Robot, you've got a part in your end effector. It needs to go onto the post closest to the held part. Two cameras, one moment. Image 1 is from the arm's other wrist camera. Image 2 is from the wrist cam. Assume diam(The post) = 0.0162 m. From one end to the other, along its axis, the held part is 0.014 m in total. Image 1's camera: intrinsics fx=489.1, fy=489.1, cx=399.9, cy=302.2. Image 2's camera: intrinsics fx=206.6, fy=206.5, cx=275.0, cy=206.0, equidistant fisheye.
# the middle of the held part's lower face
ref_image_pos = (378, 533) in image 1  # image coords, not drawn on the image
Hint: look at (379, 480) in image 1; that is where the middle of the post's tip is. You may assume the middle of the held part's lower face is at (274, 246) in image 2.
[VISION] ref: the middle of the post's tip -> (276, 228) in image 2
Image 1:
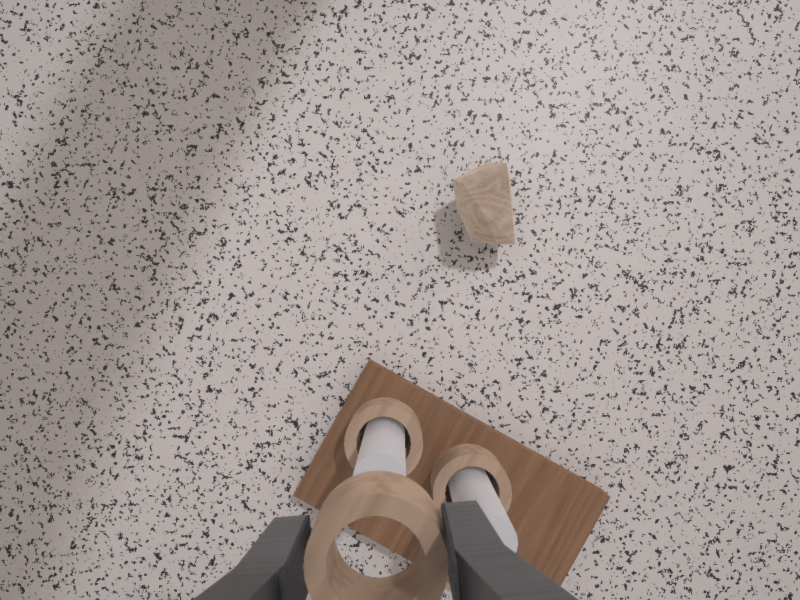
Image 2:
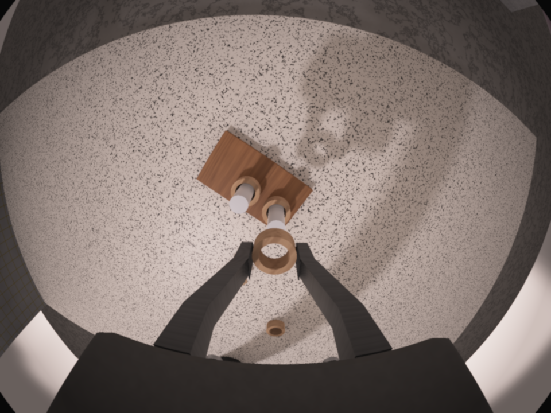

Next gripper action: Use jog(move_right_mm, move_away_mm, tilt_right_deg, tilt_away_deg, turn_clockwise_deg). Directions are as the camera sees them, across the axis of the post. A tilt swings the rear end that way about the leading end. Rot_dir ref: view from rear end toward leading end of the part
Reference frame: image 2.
jog(1.2, 1.0, 0, 0, 0)
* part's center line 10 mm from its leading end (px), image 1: (376, 555)
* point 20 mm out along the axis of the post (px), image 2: (276, 239)
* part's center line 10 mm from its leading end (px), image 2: (274, 253)
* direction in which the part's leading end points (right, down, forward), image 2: [0.00, -0.32, 0.95]
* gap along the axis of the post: 32.0 mm
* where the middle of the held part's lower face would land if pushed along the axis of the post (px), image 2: (274, 227)
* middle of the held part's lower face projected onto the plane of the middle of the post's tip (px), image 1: (383, 482)
